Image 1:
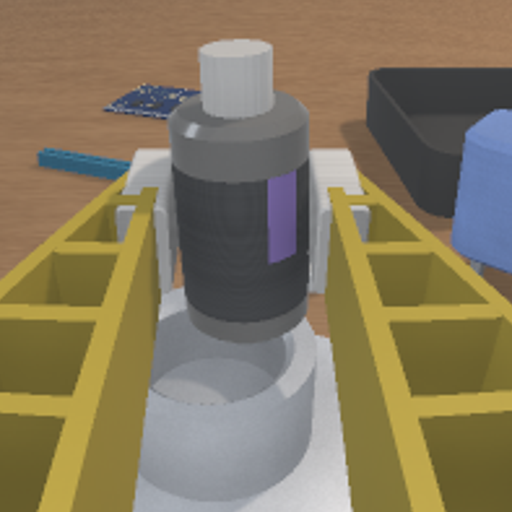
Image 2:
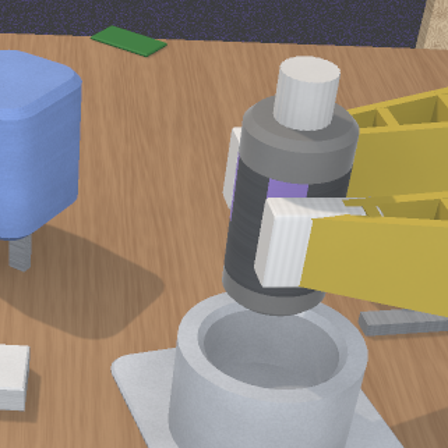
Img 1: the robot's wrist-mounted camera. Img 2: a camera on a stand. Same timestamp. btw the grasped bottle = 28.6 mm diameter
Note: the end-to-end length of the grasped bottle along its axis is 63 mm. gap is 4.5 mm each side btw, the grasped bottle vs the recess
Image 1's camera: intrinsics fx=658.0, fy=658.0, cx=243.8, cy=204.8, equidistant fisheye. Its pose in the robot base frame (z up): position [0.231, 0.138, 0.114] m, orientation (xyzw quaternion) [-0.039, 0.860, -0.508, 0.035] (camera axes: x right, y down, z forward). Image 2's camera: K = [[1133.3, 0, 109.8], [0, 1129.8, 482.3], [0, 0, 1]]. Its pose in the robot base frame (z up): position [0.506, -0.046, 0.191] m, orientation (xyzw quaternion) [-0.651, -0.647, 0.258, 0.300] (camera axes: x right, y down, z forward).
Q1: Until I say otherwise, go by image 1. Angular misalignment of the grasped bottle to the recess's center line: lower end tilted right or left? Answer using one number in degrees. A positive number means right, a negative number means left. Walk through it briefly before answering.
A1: Lower end at (247,310)
50 mm back along its center line: (238,109)
If it were straight, that would be at (243,110)
The difference has a component of 5.0 px left
At about 5.0 px/mm, that's 5.0 / 5.0 = 1.0 mm
Its tail end leans asin(1.0 / 50) = 1° that way, so its lower end points right
So: 1
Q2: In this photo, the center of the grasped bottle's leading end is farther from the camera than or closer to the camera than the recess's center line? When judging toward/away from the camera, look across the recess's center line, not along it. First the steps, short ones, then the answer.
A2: Image 1: lower end at (247,310), recess at (210,344)
Image 2: lower end at (272,289), recess at (272,342)
Let g be the gap along the axis, d the offset away from image 1's camera, and s the offset to the right in image 1
s ≈ 9.3 mm
In image 1 it looks 7.5 mm out along the axis: 0.76 g + 0.65 d - 0.02 s = 7.5
In image 2 it looks -2.5 mm across the axis (right is positive): -0.93 d - 0.38 s = -2.5
Solving: g = 11.1 mm, d = -1.1 mm
So: Closer
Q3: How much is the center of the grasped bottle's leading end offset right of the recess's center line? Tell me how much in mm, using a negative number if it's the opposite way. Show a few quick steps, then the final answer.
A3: Lower end at (247,310), recess at (210,344)
Gap along the axis ≈ 11.1 mm
Pushed straight in, it lands at (248,346)
Its miss has a component of 37.6 px right
Scale that way ≈ 4.05 px/mm
Offset = 37.6 / 4.05 = 9.3 mm
So: 9.3
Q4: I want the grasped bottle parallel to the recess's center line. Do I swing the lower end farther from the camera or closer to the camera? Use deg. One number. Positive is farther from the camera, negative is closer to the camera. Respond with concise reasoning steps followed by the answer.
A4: If it were straight, the grasped bottle would be seen about 52° from end-on
It's seen about 53° from end-on
Its tail end leans 53 - 52 = 1° farther from the camera, so its lower end points closer to the camera
So: 1
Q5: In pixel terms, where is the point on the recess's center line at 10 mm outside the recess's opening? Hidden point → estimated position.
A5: (208,313)
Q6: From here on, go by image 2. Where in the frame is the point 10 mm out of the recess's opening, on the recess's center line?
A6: (278,312)
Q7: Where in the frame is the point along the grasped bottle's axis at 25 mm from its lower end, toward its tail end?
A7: (286,209)
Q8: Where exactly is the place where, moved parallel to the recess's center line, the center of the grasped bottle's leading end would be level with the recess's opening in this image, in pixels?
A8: (267,322)
